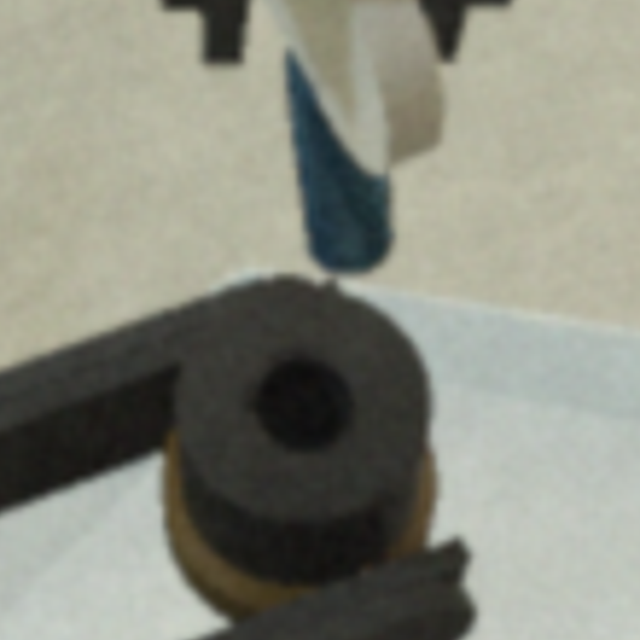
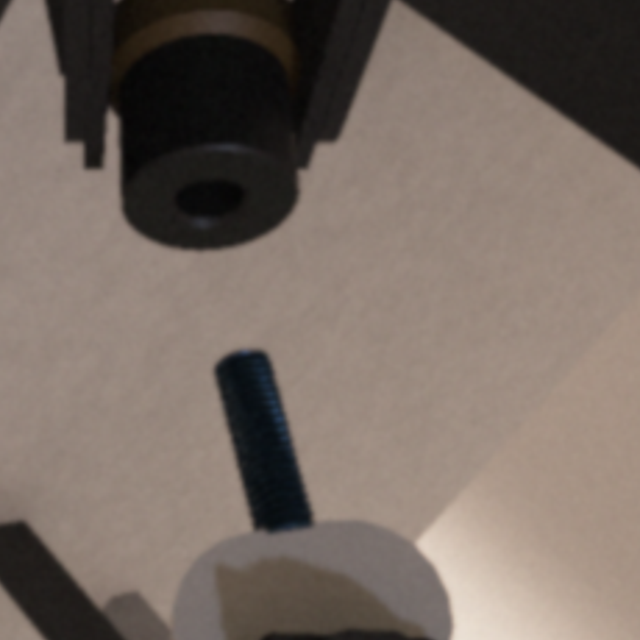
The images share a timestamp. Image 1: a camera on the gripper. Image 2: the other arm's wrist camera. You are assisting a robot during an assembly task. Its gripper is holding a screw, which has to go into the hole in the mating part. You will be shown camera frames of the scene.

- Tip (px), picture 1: (350, 241)
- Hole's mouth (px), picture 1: (303, 399)
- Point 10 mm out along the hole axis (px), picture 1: (307, 340)
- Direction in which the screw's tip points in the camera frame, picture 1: [0.16, 0.44, 0.88]
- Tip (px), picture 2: (241, 362)
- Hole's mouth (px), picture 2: (209, 204)
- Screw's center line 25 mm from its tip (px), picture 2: (302, 597)
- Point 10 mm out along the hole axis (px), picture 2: (215, 287)
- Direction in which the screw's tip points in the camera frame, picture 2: [-0.15, -0.88, 0.45]
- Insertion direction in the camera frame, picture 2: [0.00, -0.90, 0.43]
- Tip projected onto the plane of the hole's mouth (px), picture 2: (231, 226)
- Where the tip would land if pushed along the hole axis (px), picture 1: (340, 346)

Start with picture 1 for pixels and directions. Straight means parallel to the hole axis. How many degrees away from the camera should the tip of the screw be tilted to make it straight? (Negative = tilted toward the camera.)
7°

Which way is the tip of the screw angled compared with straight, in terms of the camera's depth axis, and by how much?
Toward the camera, 7°

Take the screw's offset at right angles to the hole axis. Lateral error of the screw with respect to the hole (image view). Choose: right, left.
Right

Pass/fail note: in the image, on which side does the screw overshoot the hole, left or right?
Right

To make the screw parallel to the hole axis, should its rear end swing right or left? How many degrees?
Right, 6 degrees

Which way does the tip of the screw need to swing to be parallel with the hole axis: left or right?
Left

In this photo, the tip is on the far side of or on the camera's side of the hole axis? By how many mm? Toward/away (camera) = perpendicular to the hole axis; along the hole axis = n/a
Far side, 4.3 mm

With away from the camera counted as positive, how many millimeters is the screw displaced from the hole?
4.3 mm
